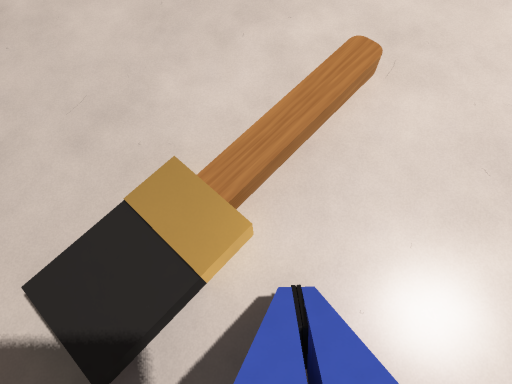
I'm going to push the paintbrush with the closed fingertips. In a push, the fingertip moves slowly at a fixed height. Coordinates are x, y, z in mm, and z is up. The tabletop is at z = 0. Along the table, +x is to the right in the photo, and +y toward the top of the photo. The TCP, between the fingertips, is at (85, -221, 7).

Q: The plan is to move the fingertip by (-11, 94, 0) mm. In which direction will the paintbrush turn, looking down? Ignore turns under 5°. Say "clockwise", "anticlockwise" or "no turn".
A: anticlockwise
